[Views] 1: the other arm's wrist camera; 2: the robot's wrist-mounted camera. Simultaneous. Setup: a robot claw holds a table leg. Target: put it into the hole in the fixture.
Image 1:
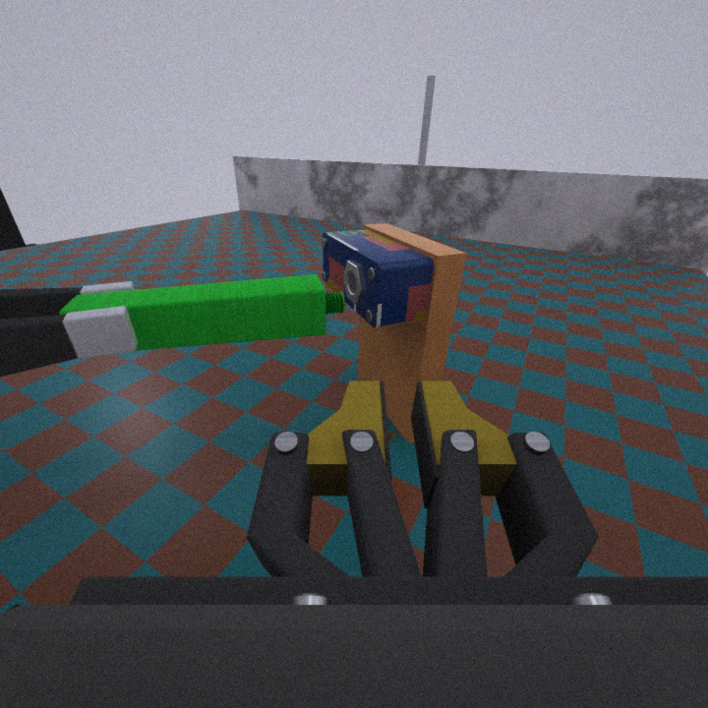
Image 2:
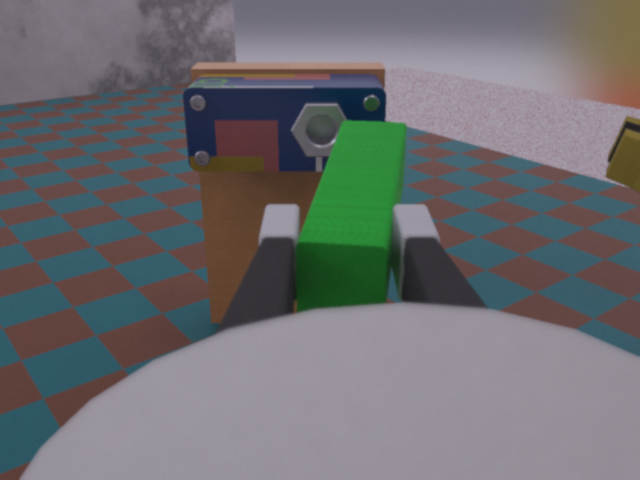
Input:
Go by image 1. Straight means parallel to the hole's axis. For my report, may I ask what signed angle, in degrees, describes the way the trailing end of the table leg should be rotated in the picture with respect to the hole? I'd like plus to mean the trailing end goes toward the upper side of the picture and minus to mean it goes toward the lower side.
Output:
-3°
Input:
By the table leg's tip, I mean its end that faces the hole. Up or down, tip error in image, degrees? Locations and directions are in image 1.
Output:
Down 3°
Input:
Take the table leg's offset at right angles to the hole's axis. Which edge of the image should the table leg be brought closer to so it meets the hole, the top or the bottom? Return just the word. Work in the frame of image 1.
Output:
top
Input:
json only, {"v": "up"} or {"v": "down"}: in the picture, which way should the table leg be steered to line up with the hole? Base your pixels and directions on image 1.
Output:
{"v": "up"}
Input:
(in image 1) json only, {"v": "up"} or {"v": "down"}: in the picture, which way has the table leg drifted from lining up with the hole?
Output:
{"v": "down"}
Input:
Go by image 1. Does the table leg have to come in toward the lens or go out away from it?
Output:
out
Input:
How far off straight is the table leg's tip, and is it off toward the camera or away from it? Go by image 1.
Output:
8°, toward the camera
